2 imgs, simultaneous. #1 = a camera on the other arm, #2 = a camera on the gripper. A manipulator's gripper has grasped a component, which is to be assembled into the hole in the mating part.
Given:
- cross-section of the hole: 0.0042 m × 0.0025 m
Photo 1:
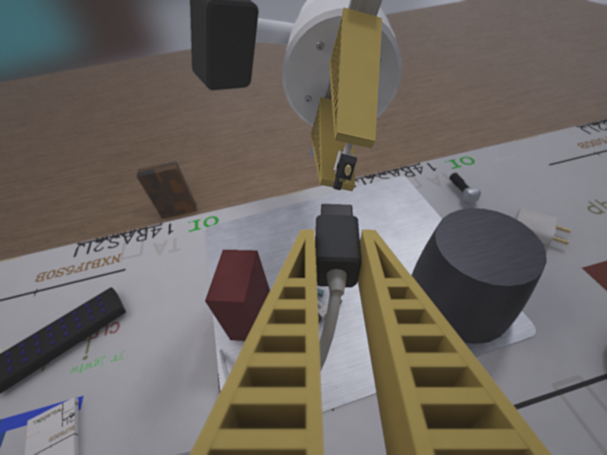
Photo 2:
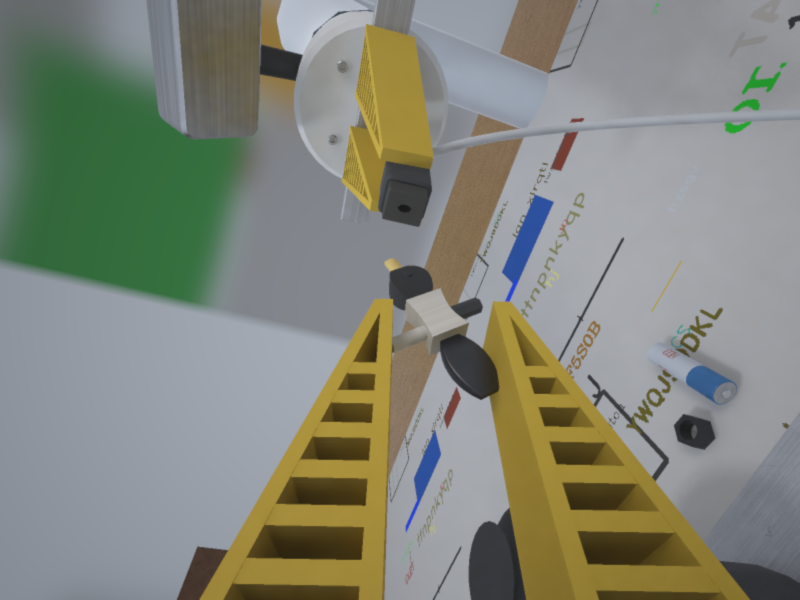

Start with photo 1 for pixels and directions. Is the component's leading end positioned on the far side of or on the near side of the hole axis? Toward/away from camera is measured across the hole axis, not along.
Near side
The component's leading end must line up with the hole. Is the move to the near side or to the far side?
Far side
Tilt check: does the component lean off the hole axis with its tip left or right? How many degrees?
Right, 3°
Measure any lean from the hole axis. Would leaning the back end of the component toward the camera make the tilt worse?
No
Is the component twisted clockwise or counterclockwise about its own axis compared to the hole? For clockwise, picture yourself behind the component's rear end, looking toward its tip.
Counterclockwise
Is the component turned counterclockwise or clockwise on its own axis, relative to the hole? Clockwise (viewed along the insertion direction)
Counterclockwise
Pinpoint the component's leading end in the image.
[348, 171]
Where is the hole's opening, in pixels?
[335, 216]
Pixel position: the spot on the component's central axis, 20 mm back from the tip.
[344, 164]
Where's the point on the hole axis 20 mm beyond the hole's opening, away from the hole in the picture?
[334, 179]
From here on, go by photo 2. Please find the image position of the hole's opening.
[404, 208]
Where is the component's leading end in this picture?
[390, 261]
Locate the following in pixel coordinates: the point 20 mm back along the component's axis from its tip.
[428, 311]
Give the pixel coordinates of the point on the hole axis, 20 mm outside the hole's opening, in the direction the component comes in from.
[404, 244]
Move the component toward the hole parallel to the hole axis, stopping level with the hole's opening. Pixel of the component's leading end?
[392, 221]
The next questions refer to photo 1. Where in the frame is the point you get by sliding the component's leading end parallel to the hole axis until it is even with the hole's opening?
[350, 211]
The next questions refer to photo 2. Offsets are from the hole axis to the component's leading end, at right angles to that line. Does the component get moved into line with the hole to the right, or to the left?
right
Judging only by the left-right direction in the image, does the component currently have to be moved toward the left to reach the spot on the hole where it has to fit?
No
